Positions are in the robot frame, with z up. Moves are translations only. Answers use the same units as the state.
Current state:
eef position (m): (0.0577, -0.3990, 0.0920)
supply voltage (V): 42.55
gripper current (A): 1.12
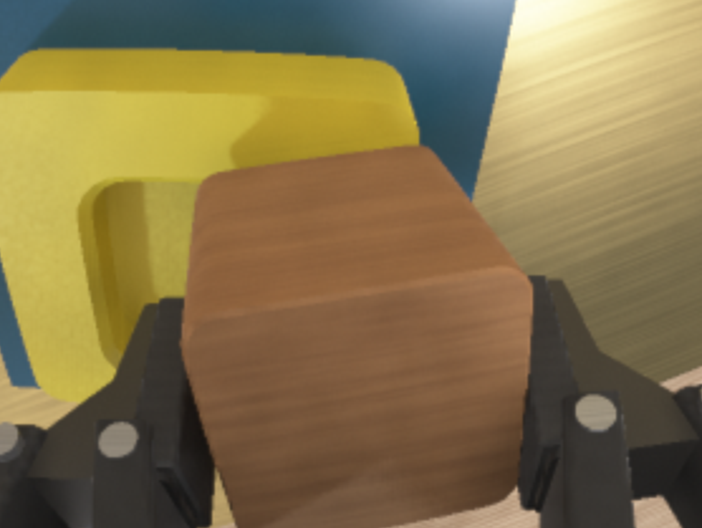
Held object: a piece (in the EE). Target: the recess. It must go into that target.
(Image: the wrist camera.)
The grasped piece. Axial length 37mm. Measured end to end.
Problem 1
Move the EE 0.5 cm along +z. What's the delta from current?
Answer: (0.0000, 0.0000, 0.0050)
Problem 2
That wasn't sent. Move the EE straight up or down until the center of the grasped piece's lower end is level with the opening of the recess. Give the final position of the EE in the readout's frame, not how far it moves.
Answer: (0.0577, -0.3990, 0.0865)
